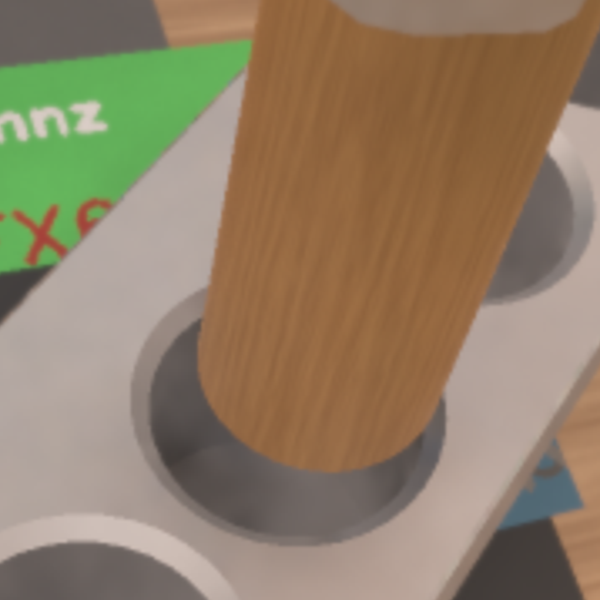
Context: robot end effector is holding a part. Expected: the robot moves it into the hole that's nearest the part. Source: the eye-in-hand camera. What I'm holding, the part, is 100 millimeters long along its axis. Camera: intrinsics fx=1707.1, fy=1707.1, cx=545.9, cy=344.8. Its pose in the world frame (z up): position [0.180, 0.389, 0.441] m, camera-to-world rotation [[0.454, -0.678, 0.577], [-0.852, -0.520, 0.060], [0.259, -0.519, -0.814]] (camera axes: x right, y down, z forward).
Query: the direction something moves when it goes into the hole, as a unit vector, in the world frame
[0.00, 0.00, -1.00]
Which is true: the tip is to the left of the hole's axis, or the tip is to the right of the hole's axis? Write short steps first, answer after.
Tip at (319, 371), hole at (292, 402)
Gap along the axis ≈ 6.9 mm
Pushed straight in, it lands at (309, 404)
Its miss has a component of 17.0 px right
Scale that way ≈ 9.53 px/mm
Offset = 17.0 / 9.53 = 1.8 mm
Final answer: Right
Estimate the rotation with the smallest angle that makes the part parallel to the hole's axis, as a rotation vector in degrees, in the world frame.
[0, 1, 0]
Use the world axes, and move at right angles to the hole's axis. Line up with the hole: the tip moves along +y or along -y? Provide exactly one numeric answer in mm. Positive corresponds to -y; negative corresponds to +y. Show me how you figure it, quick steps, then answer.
Move right ≈ -1.8 mm, along [0.32, -0.95, 0.00]
Move to the far side ≈ -0.3 mm, along [0.95, 0.32, 0.00]
y: -1.8 × -0.95 + -0.3 × 0.32 = 1.6 mm
Final answer: -1.6
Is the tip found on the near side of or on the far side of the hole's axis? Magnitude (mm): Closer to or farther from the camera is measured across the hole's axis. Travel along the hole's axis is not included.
Far side, 0.3 mm
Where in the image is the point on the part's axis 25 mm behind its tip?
(360, 234)
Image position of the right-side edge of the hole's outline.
(425, 439)
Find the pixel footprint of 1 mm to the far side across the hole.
8.2
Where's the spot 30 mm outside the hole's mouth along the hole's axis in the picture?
(337, 241)
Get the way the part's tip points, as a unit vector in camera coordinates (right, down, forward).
[-0.26, 0.51, 0.82]
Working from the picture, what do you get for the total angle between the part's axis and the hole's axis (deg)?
1 degree
